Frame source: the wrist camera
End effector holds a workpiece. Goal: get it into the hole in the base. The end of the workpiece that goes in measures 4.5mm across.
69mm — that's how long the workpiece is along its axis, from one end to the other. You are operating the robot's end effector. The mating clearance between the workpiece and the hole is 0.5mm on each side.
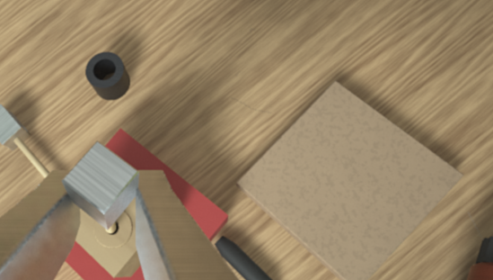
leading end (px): (110, 227)
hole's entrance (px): (112, 227)
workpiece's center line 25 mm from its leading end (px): (107, 213)
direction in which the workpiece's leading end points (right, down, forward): [-0.03, 0.38, 0.92]
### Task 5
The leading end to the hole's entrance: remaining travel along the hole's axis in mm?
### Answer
Hard to tell when looking along the axis: about 0 to 10 mm. A look from the side would help.
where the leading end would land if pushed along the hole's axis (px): (111, 228)
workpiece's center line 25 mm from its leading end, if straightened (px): (94, 221)
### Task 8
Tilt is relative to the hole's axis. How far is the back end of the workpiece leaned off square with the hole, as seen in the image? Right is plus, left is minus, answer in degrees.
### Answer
11.4°
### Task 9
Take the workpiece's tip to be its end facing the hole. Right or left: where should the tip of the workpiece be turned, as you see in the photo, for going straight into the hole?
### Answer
right
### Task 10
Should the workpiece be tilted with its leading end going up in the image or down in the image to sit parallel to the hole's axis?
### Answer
up
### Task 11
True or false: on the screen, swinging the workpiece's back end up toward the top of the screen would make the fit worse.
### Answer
True
